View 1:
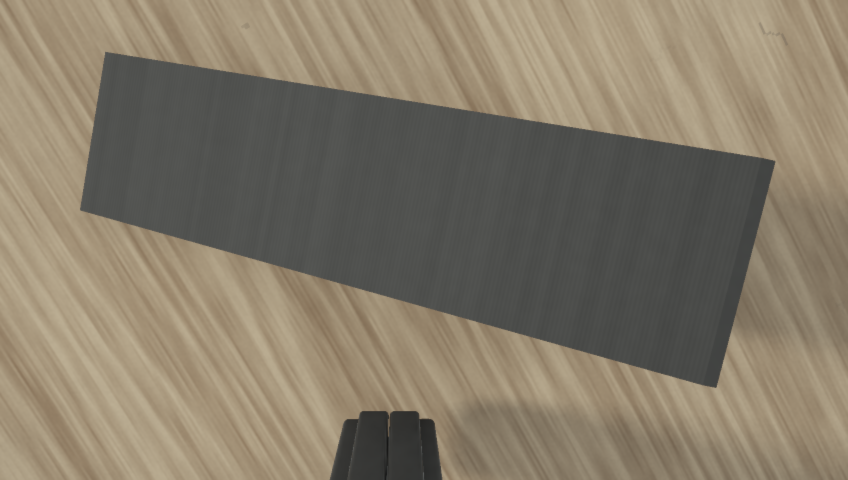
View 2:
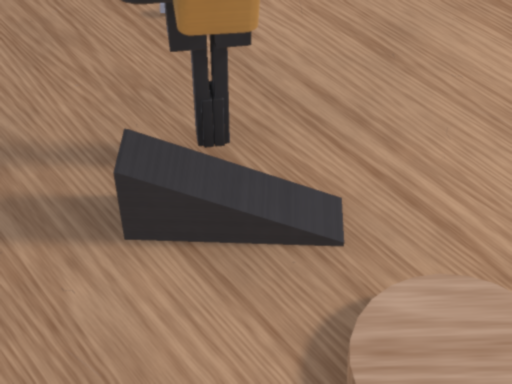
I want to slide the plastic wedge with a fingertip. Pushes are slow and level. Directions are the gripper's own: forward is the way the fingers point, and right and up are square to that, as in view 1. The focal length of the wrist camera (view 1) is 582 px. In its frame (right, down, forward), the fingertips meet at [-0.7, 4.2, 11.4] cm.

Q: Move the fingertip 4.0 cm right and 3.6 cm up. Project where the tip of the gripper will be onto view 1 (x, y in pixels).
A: [597, 270]

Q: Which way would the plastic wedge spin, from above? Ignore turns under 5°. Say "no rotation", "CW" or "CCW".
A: CCW
